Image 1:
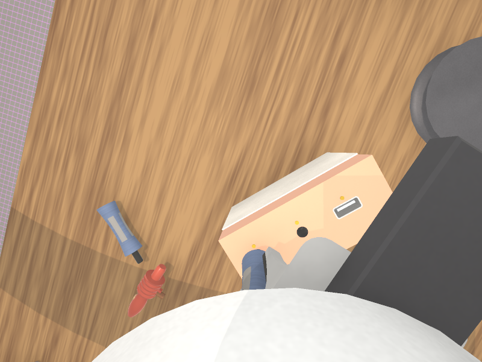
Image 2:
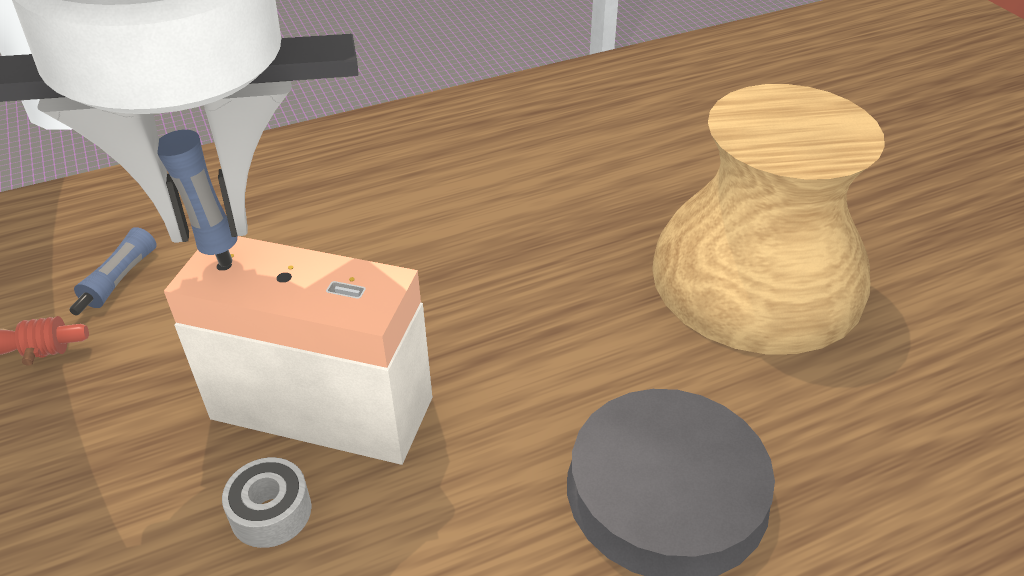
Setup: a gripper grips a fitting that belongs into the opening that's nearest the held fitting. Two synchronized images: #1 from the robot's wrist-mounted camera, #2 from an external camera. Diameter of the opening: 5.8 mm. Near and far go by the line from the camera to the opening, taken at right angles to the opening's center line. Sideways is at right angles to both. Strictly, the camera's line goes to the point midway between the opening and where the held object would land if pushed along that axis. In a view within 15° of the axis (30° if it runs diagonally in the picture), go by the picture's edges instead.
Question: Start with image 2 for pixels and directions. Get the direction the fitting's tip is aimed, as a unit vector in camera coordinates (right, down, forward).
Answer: [0.07, 0.71, 0.70]

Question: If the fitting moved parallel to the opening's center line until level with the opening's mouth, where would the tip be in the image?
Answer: x=226, y=263

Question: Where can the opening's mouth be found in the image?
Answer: x=224, y=265

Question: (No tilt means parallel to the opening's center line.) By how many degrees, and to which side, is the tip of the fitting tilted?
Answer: 4° to the right

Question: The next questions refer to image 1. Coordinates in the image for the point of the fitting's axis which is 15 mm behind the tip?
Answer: x=257, y=268

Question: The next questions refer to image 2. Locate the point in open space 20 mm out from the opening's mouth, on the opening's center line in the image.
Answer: x=211, y=225

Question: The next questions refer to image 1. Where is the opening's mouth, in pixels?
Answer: x=259, y=255

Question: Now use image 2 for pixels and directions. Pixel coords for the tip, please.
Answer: x=226, y=262

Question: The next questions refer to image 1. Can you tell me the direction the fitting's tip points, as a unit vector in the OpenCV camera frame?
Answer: [0.10, -0.19, 0.98]

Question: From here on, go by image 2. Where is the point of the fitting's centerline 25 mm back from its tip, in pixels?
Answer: x=205, y=212

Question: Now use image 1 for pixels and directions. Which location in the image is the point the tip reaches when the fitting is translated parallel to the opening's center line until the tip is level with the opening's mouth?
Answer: x=258, y=252

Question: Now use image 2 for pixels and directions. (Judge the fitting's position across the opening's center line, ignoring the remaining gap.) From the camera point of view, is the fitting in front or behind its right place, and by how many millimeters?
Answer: Behind, 0.9 mm

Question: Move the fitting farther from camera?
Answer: No

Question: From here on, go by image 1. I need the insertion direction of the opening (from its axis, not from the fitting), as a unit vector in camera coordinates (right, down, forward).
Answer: [0.06, -0.12, 0.99]

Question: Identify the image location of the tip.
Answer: x=258, y=253

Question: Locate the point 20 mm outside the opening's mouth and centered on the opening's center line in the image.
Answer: x=259, y=274

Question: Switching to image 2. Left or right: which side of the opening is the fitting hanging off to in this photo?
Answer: right

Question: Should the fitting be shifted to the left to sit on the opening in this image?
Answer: Yes

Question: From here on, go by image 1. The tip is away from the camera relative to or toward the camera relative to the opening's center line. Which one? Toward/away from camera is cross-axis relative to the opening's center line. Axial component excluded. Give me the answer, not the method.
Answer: toward

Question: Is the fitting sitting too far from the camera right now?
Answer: No
